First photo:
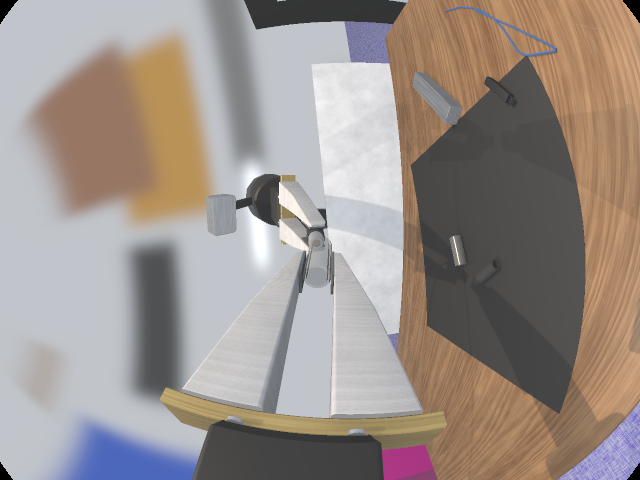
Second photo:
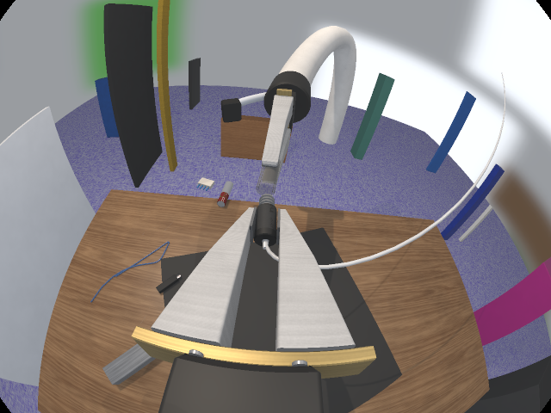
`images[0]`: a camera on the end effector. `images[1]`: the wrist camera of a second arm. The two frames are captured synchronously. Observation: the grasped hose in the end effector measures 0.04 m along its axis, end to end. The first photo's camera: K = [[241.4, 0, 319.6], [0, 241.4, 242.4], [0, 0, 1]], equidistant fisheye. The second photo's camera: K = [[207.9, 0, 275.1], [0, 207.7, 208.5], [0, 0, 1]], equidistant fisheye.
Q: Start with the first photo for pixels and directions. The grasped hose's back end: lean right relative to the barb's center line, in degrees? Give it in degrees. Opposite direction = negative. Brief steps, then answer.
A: Leading end at (320, 246)
30 mm back along its center line: (318, 267)
If it were straight, that would be at (323, 261)
The difference has a component of 5.9 px left
At about 1.63 px/mm, that's 5.9 / 1.63 = 3.6 mm
Its back end leans asin(3.6 / 30) = 7° that way, so its leading end points right
Answer: -7
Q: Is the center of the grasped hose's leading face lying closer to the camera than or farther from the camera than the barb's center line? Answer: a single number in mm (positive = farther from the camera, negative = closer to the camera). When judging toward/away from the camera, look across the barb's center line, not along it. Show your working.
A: The first photo: leading end at (320, 246), barb at (316, 243)
The second photo: leading end at (265, 190), barb at (267, 198)
Let g be the gap along the axis, d the offset away from the first photo's camera, and s the offset to the right in the first photo
s ≈ 3.0 mm
In the first photo it looks 2.5 mm out along the axis: 0.31 g + 0.95 d - 0.02 s = 2.5
In the second photo it looks 6.6 mm out along the axis: 0.68 g - 0.09 d - 0.72 s = 6.6
Solving: g = 12.7 mm, d = -1.4 mm
Answer: -1.4
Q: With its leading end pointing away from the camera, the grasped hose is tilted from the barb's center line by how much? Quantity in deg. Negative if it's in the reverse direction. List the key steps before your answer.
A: Leading end at (320, 246)
30 mm back along its center line: (318, 267)
If it were straight, that would be at (323, 261)
The difference has a component of 5.6 px farther from the camera
At about 1.5 px/mm, that's 5.6 / 1.5 = 3.7 mm
Its back end leans asin(3.7 / 30) = 7° that way, so its leading end points closer to the camera
Answer: -7
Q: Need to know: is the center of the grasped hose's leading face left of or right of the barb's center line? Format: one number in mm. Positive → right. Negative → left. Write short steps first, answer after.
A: Leading end at (320, 246), barb at (316, 243)
Gap along the axis ≈ 12.6 mm
Pushed straight on, it lands at (320, 241)
Its miss has a component of 3.9 px right
Scale that way ≈ 1.29 px/mm
Offset = 3.9 / 1.29 = 3.0 mm
Answer: 3.0
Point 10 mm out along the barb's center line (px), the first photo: (316, 247)
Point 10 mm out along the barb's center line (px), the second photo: (267, 189)
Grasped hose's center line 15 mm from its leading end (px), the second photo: (268, 178)
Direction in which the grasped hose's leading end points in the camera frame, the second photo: [-0.14, 0.78, -0.61]
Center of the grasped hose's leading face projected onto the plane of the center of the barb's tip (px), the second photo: (264, 200)
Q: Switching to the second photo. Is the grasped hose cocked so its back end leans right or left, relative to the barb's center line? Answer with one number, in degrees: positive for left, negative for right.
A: -8
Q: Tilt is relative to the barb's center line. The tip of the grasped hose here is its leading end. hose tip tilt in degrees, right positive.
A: -8
